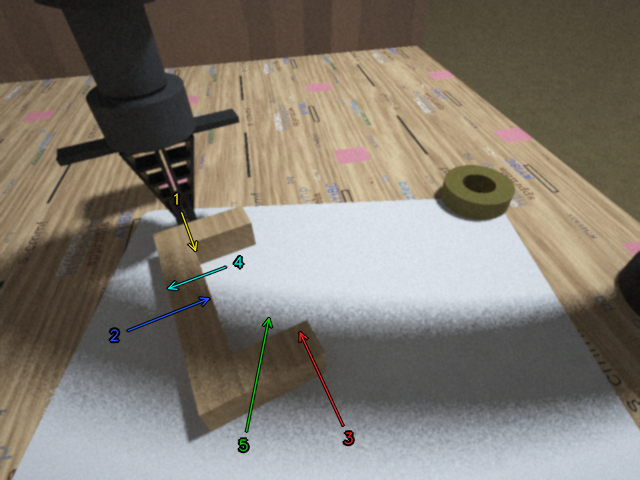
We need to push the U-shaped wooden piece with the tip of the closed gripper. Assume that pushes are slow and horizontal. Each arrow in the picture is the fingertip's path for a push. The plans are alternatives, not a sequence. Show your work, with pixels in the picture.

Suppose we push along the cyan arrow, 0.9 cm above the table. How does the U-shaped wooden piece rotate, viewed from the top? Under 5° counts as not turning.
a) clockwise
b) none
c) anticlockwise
Center of mass: (215, 300)
Path: (225, 267) to (168, 288)
Looking along the push, its line passes 3.4 cm right of the center of mass.
Pushing on the right turns it counterclockwise.
Answer: c

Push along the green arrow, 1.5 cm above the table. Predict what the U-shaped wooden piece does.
Center of mass: (215, 300)
Path: (246, 431) to (268, 318)
Looking along the push, its line passes 4.3 cm right of the center of mass.
Pushing on the right turns it counterclockwise.
Answer: It slides, and turns counterclockwise by about 15° (seen from above).

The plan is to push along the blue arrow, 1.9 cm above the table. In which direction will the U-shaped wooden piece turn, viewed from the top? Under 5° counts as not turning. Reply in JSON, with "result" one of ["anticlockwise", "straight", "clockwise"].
Center of mass: (215, 300)
Path: (127, 330) to (208, 298)
The line of the push goes through the center of mass.
That leaves almost no lever to turn it.
Answer: {"result": "straight"}

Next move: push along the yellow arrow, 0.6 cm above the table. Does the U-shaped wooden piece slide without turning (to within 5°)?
Center of mass: (215, 300)
Path: (181, 212) to (195, 250)
Looking along the push, its line passes 0.2 cm right of the center of mass.
That leaves almost no lever to turn it.
Answer: Yes.
